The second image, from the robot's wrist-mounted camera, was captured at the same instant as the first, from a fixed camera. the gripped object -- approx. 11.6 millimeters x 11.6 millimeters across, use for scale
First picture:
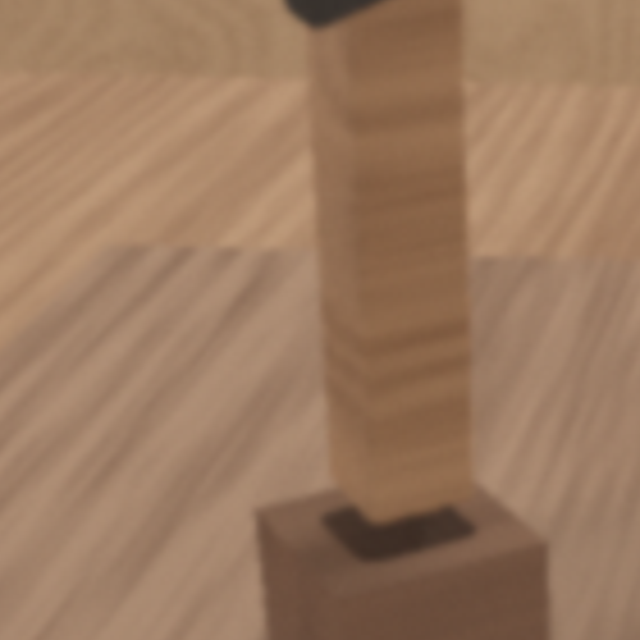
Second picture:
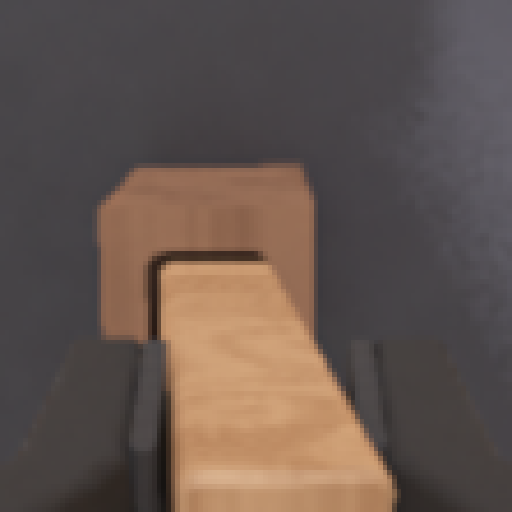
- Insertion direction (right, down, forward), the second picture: [0.00, -0.18, 0.98]
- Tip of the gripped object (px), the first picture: (401, 490)
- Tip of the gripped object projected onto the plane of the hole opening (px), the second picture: (218, 311)
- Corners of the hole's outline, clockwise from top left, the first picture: (313, 515), (427, 485), (483, 534), (364, 566)
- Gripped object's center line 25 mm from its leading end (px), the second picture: (229, 362)
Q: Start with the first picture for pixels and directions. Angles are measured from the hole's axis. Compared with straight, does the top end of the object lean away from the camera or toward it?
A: toward
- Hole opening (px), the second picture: (208, 313)
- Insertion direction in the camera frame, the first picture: [0.06, 0.89, 0.45]
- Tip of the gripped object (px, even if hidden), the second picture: (217, 317)
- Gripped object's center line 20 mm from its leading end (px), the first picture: (394, 311)
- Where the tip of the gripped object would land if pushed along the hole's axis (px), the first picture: (404, 528)
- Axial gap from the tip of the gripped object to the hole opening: 4.3 mm
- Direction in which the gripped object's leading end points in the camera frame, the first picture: [0.03, 0.86, 0.50]
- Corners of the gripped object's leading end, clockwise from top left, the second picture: (168, 269), (266, 268), (266, 365), (168, 366)
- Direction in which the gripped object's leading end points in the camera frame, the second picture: [-0.07, -0.17, 0.98]
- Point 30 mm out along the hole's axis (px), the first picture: (377, 248)
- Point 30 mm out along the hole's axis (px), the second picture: (198, 367)
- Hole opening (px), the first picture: (397, 524)
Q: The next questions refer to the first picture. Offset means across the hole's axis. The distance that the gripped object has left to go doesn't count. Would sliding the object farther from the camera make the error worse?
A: No
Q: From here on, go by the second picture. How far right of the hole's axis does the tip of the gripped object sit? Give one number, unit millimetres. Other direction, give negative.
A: +1.1
